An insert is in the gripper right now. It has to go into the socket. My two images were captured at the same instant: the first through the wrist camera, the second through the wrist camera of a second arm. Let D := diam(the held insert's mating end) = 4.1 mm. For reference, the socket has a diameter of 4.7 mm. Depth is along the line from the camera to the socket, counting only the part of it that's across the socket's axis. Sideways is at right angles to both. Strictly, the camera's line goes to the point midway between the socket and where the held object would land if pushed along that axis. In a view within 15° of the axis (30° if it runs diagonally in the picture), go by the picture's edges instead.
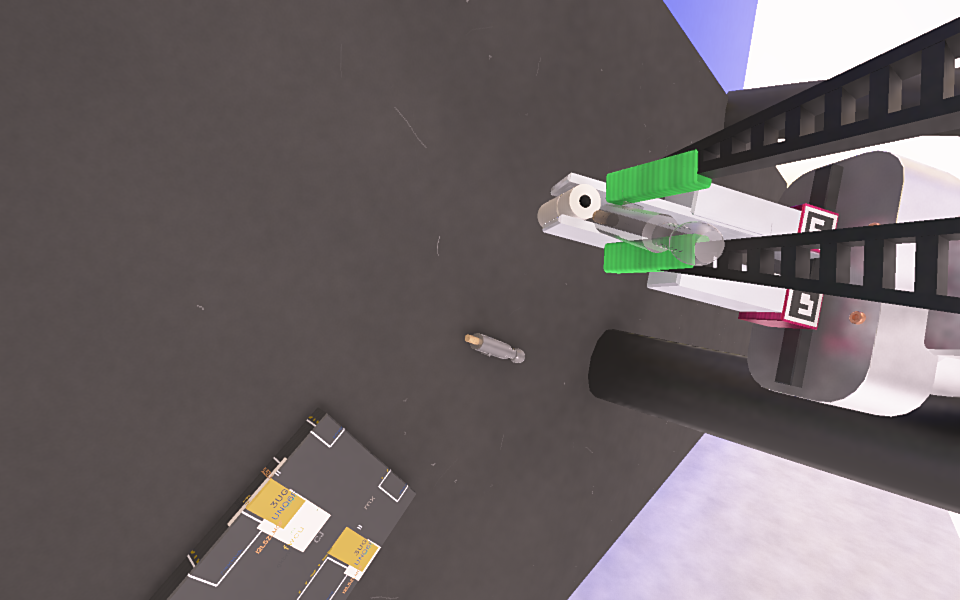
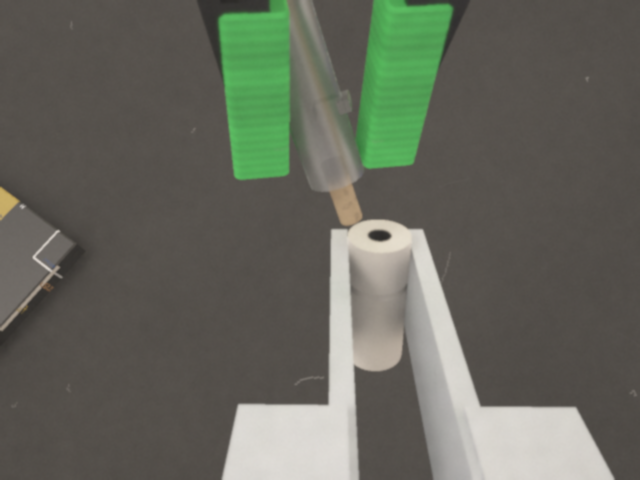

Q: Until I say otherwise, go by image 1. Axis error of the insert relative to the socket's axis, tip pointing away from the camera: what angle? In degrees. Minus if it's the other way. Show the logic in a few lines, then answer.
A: Tip at [597, 216]
50 mm back along its center line: [685, 240]
If it were straight, that would be at [711, 175]
The difference has a component of 37.4 px towards the camera
At about 3.77 px/mm, that's 37.4 / 3.77 = 9.9 mm
Its rear end leans asin(9.9 / 50) = 11° that way, so its tip points away from the camera
Final answer: 11
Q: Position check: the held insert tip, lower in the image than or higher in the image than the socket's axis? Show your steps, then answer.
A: Tip at [597, 216], socket at [585, 201]
Gap along the axis ≈ 5.3 mm
Pushed straight in, it lands at [590, 218]
Its miss has a component of 18.2 px down in the image
Scale that way ≈ 2.86 px/mm
Offset = 18.2 / 2.86 = 6.4 mm
Final answer: lower
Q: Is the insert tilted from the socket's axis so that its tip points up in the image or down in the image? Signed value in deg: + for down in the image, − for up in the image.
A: -13
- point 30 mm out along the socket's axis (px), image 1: [636, 178]
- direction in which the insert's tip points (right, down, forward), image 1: [-0.14, -0.30, 0.94]
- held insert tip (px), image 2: [351, 219]
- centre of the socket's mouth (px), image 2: [379, 235]
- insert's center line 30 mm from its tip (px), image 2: [295, 55]
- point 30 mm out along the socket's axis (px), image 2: [387, 76]
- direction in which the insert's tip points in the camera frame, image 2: [0.32, 0.83, 0.47]
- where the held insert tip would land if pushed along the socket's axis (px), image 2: [351, 244]
